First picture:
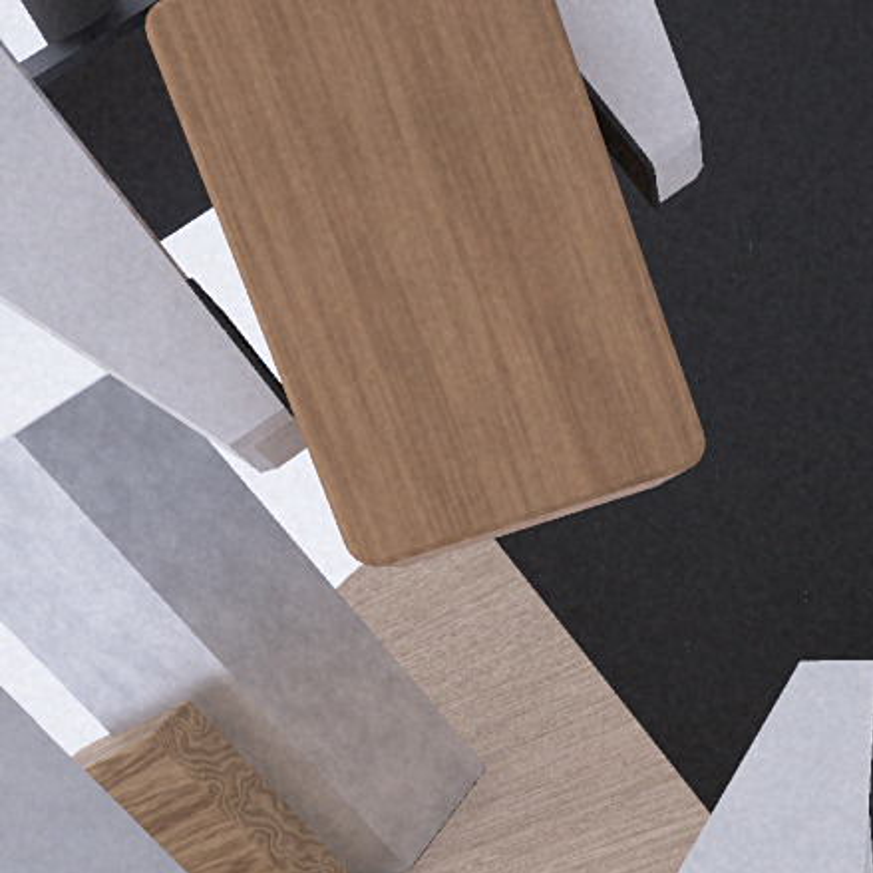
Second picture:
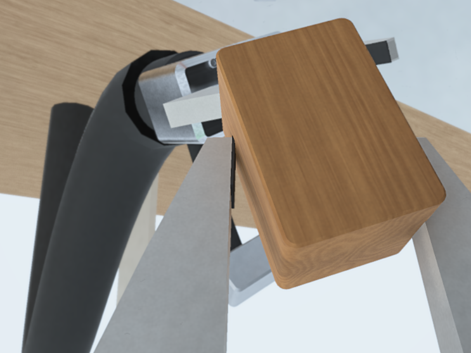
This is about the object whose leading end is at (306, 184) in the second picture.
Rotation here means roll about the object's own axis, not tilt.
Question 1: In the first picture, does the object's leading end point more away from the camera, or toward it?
toward
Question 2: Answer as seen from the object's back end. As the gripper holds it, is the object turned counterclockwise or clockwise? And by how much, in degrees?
counterclockwise, 18°
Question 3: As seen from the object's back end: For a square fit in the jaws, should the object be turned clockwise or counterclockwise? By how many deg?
clockwise, 18°
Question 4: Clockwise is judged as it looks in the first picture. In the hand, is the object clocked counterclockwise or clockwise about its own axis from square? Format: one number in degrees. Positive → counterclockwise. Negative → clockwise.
-18
